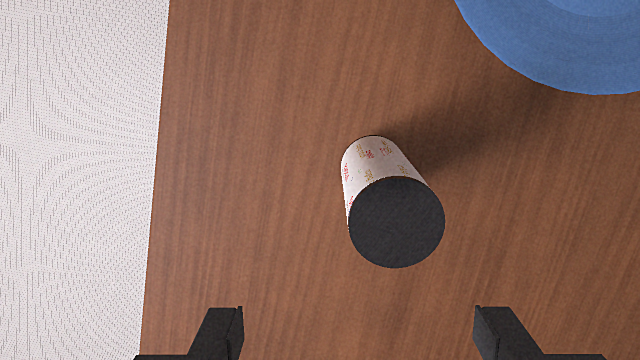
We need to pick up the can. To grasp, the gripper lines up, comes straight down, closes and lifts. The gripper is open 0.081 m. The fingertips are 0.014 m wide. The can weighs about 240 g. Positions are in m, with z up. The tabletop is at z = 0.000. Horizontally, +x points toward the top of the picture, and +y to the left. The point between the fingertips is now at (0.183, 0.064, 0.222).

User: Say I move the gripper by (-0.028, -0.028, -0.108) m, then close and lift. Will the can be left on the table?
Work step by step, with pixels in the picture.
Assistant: Open fingertips: (323, 258) and (456, 257)
Their height above the table: 0.114 m
Way in: clear.
The fingers overlap it by 0.020 m from their tips.
They meet a corner or a slope.
That's too steep for friction to hold.
Answer: Yes

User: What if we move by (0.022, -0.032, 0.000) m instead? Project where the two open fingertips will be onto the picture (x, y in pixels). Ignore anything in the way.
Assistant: (333, 265) and (574, 264)

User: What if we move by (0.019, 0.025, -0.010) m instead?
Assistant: (177, 258) and (399, 257)
